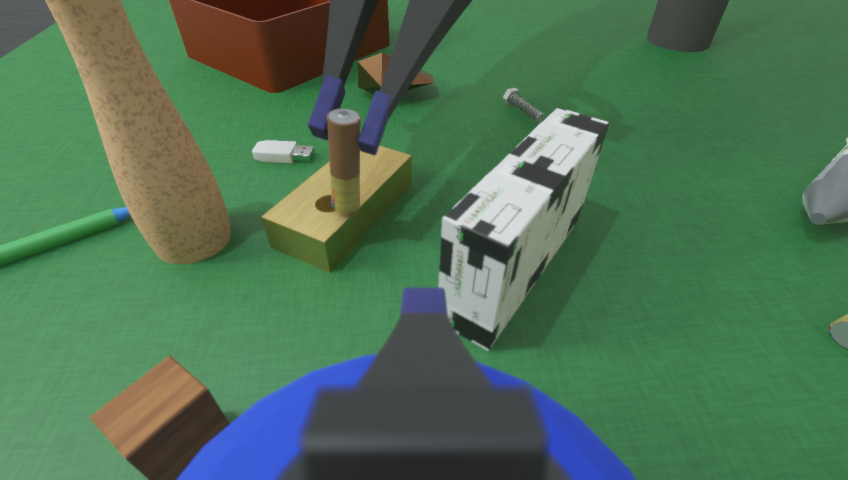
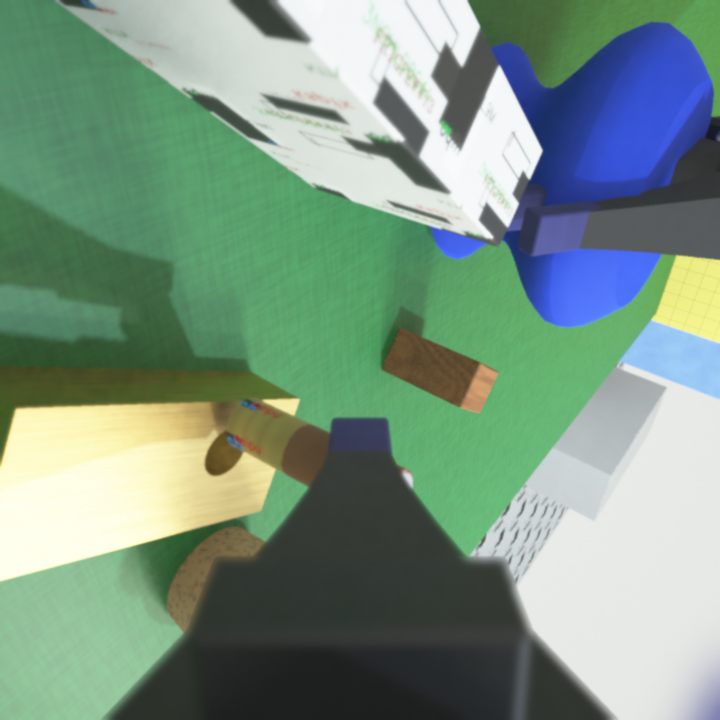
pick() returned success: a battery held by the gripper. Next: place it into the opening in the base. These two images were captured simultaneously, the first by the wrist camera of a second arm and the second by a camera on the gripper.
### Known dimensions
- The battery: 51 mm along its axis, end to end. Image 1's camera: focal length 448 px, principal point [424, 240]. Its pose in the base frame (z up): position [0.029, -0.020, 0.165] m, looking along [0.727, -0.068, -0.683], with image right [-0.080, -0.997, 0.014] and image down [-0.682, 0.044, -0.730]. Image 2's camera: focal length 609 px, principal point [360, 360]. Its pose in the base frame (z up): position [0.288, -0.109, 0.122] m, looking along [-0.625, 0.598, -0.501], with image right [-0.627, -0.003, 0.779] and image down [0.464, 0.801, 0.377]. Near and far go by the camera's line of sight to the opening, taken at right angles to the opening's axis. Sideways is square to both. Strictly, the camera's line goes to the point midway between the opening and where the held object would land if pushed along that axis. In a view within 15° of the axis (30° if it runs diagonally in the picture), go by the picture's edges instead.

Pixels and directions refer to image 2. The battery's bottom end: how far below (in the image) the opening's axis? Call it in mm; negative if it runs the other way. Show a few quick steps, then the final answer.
Tip at [245, 422], opening at [226, 451]
Gap along the axis ≈ 3.4 mm
Pushed straight in, it lands at [237, 416]
Its miss has a component of 35.4 px up in the image
Scale that way ≈ 3.71 px/mm
Offset = 35.4 / 3.71 = 9.5 mm
Answer: -9.5

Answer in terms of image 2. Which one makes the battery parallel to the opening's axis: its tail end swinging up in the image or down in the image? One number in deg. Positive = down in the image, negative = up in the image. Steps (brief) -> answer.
Tip at [245, 422]
20 mm back along its center line: [299, 449]
If it were straight, that would be at [299, 455]
The difference has a component of 5.2 px up in the image
At about 3.99 px/mm, that's 5.2 / 3.99 = 1.3 mm
Its tail end leans asin(1.3 / 20) = 4° that way, so its tip points down in the image
Answer: 4

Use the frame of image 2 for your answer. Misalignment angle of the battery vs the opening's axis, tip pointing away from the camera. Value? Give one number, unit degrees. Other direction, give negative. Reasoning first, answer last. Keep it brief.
If it were straight, the battery would be seen about 53° from end-on
It's seen about 50° from end-on
Its tail end leans 53 - 50 = 3° towards the camera, so its tip points away from the camera
Answer: 3

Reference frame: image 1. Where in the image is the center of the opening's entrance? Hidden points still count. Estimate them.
[329, 203]

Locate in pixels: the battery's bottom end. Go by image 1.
[345, 204]

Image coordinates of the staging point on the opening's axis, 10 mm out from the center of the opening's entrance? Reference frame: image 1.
[327, 188]

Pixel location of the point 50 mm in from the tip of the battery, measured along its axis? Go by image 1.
[343, 116]

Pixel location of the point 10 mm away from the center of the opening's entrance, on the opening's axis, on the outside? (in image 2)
[250, 468]

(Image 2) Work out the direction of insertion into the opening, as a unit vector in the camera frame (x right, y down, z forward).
[-0.78, -0.38, 0.50]

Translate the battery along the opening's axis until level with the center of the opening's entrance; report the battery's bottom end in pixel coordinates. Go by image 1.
[346, 209]
